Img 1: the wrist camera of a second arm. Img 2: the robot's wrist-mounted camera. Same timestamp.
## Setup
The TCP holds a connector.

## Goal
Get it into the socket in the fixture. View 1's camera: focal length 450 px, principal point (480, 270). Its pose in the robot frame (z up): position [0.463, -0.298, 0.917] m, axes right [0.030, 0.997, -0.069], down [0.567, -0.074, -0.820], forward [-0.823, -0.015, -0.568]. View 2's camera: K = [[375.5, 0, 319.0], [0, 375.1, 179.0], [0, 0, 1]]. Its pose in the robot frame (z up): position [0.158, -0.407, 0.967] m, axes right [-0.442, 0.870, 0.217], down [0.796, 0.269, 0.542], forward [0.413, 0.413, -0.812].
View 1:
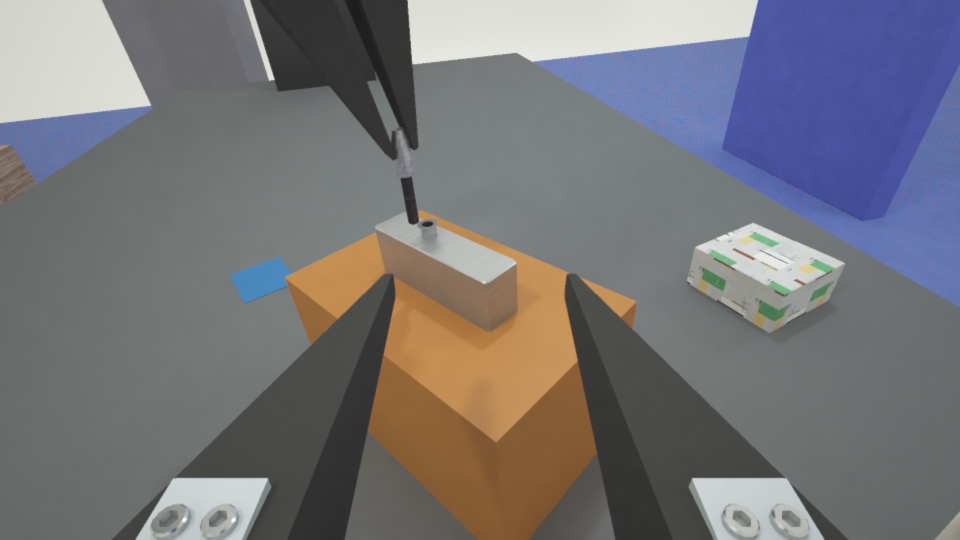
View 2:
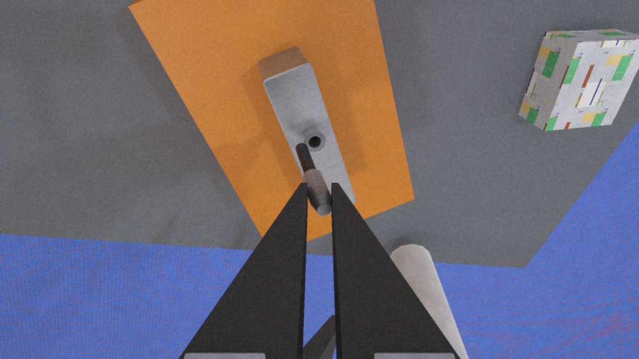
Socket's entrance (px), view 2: (314, 142)
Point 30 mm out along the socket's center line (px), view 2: (327, 170)
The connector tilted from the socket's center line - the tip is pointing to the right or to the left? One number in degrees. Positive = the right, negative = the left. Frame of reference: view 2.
0.0
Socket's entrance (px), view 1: (427, 224)
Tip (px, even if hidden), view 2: (301, 147)
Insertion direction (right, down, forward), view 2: [-0.22, -0.54, 0.81]
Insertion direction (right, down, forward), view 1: [0.07, 0.82, 0.57]
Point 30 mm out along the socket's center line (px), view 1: (420, 176)
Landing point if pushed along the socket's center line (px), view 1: (414, 228)
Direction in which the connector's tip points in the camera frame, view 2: [-0.22, -0.54, 0.81]
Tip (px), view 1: (413, 222)
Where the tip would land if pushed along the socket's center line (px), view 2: (299, 144)
